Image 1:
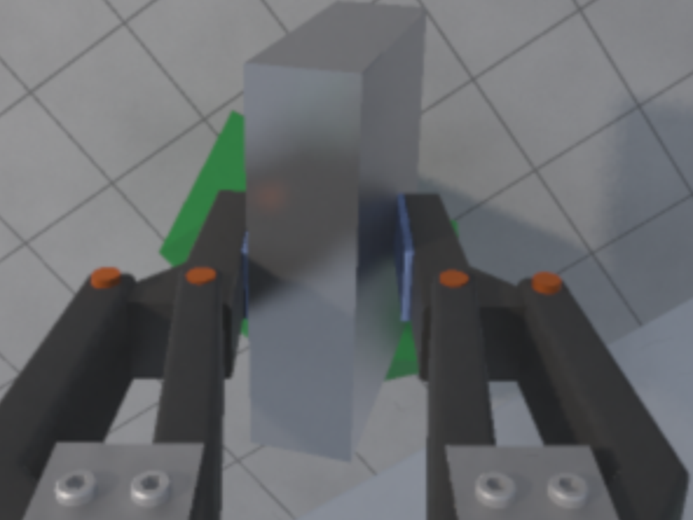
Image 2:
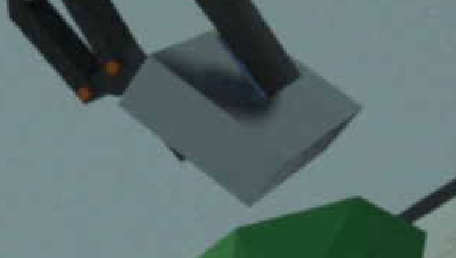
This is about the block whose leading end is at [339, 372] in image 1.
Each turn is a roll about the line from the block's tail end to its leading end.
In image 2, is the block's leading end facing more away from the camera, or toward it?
Toward
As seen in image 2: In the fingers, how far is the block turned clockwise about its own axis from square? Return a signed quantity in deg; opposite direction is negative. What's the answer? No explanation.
-16
